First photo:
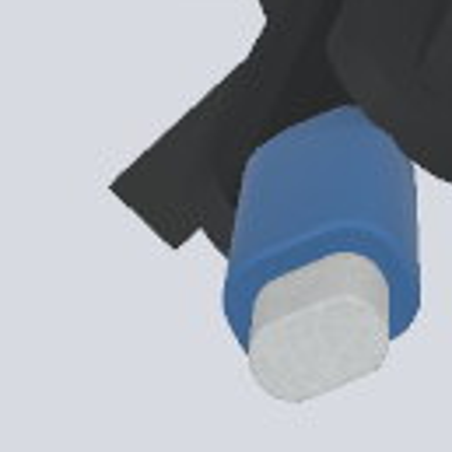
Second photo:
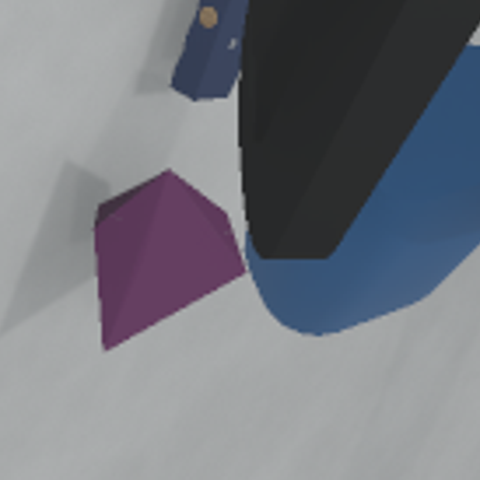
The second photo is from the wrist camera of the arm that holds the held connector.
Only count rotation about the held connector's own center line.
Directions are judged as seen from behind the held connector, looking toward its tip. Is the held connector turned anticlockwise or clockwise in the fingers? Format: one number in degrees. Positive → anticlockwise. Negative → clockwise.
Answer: 20
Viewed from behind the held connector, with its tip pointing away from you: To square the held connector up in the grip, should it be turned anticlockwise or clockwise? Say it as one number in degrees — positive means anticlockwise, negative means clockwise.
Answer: -20
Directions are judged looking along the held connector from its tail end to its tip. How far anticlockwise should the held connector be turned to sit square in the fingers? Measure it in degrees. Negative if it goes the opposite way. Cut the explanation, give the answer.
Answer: -20
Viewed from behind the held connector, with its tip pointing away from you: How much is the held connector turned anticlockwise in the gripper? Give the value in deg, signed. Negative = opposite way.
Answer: 20
